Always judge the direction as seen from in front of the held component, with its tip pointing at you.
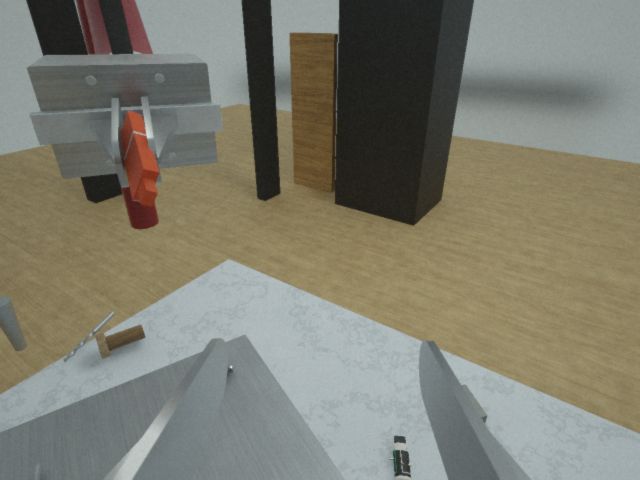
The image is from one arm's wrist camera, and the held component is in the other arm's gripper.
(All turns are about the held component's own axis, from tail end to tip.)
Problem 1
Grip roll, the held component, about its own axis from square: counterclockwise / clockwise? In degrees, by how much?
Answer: Clockwise, 26°
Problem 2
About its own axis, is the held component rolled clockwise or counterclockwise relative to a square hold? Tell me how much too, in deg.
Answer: Clockwise, 26°
